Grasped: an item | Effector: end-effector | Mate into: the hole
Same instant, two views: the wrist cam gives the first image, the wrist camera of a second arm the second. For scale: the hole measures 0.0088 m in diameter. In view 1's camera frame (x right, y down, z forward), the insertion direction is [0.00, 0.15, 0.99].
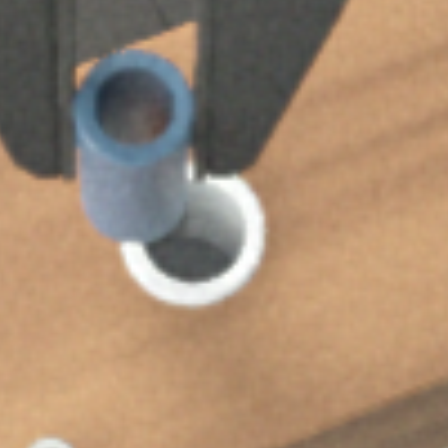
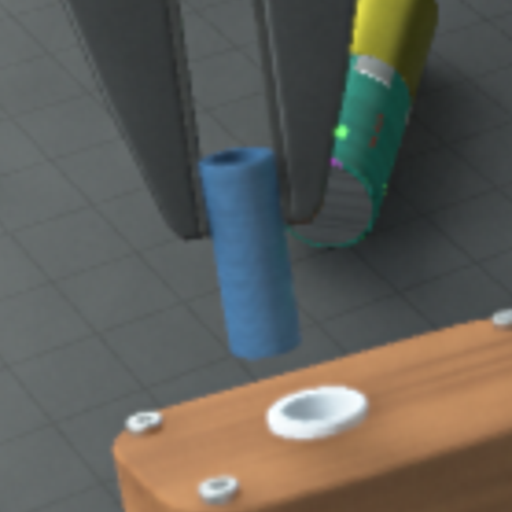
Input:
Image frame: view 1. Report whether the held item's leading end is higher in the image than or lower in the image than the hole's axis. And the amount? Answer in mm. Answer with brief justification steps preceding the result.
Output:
Tip at (134, 192), hole at (193, 231)
Gap along the axis ≈ 8.0 mm
Pushed straight in, it lands at (134, 218)
Its miss has a component of 12.3 px toward the top of the picture
Scale that way ≈ 11.97 px/mm
Offset = 12.3 / 11.97 = 1.0 mm
Answer: Higher, 1.0 mm
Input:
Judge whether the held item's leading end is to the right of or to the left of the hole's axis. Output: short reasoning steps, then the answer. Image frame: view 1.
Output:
Tip at (134, 192), hole at (193, 231)
Gap along the axis ≈ 8.0 mm
Pushed straight in, it lands at (134, 218)
Its miss has a component of 59.3 px to the left
Scale that way ≈ 12.3 px/mm
Offset = 59.3 / 12.3 = 4.8 mm
Answer: Left
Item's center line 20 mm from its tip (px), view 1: (134, 117)
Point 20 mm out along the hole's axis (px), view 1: (199, 162)
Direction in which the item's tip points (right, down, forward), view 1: [0.00, 0.15, 0.99]
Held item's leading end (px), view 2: (266, 345)
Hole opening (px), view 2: (317, 406)
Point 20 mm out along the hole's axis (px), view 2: (292, 243)
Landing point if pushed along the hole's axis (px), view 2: (276, 408)
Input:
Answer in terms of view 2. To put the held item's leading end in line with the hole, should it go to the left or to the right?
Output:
Right
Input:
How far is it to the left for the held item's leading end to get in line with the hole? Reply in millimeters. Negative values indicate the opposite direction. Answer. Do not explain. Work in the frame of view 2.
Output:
-4.8
